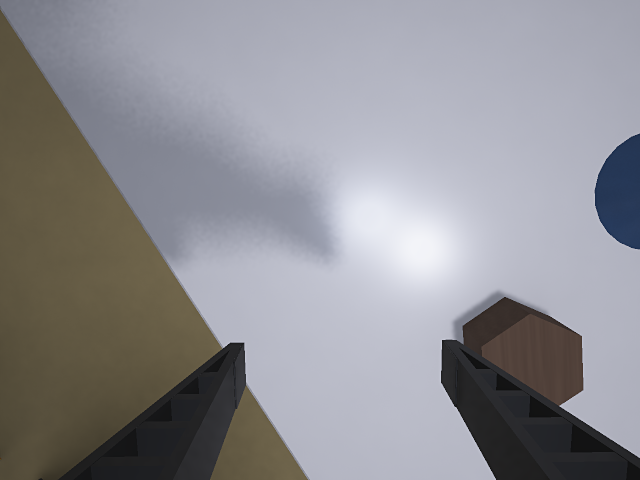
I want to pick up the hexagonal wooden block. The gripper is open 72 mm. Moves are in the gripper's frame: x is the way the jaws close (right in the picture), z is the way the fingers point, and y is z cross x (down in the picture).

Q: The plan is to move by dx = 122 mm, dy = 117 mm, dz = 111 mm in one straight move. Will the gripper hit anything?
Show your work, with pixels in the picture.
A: Path of the gripper's tip: (343, 362) to (525, 461)
Height above the table: 128 mm to 17 mm
Nothing is in the way.
Answer: No.

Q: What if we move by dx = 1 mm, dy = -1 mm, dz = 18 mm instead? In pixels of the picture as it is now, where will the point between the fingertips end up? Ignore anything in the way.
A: (343, 342)

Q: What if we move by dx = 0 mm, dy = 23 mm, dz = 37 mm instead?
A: (340, 376)

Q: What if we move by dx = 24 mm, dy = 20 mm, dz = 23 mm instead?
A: (398, 384)

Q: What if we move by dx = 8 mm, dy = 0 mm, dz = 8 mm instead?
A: (363, 353)
